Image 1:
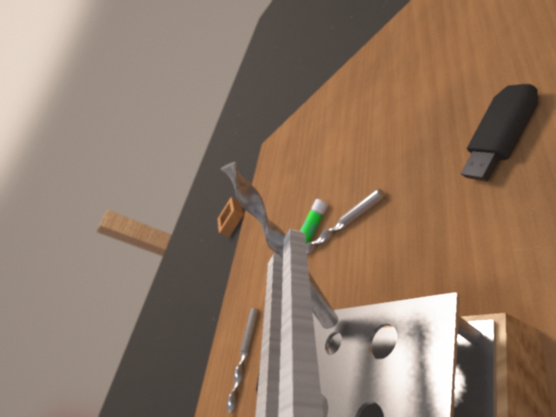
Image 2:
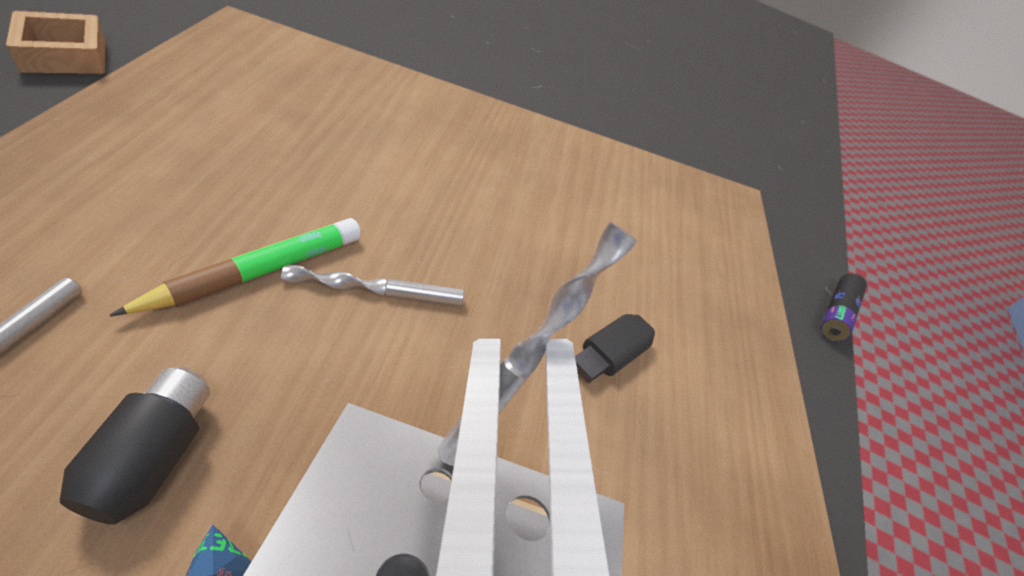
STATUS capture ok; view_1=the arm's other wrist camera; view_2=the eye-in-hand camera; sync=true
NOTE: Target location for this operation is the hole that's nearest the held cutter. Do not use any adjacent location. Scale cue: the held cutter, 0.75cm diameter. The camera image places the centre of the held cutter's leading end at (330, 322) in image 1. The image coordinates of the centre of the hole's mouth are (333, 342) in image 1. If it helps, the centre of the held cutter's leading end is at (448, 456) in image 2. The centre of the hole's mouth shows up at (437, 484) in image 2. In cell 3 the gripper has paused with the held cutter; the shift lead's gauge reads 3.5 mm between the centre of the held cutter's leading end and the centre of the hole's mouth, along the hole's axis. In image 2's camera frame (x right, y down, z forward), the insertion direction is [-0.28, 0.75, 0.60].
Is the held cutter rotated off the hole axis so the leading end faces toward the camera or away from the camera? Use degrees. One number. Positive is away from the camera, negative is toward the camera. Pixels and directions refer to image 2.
-17
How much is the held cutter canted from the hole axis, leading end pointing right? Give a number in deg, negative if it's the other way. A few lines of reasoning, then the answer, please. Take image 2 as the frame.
Leading end at (448, 456)
50 mm back along its center line: (557, 316)
If it were straight, that would be at (498, 322)
The difference has a component of 56.3 px right
At about 4.48 px/mm, that's 56.3 / 4.48 = 12.6 mm
Its rear end leans asin(12.6 / 50) = 15° that way, so its leading end points left
So: -15
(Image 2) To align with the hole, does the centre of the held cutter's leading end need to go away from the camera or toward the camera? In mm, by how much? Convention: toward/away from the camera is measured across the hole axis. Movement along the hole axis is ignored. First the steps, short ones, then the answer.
Image 2: leading end at (448, 456), hole at (437, 484)
Image 1: leading end at (330, 322), hole at (333, 342)
Let g be the gap along the axis, d the offset away from image 2's camera, and s the offset to the right in image 2
s ≈ -0.2 mm
In image 2 it looks 7.5 mm out along the axis: 0.53 g + 0.85 d = 7.5
In image 1 it looks 4.2 mm out along the axis: 0.8 g + 0.19 d - 0.56 s = 4.2
Solving: g = 3.5 mm, d = 6.6 mm
So: toward, 6.6 mm
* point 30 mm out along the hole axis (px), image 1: (273, 308)
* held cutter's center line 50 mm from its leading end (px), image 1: (267, 225)
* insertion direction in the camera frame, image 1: [0.78, 0.54, 0.32]
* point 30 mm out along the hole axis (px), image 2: (464, 414)
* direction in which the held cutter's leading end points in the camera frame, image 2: [-0.56, 0.76, 0.33]
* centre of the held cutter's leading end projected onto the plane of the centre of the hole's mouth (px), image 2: (445, 463)
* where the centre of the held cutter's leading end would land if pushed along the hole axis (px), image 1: (336, 326)
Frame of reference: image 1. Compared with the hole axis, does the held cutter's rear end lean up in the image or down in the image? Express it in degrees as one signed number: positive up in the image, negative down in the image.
20
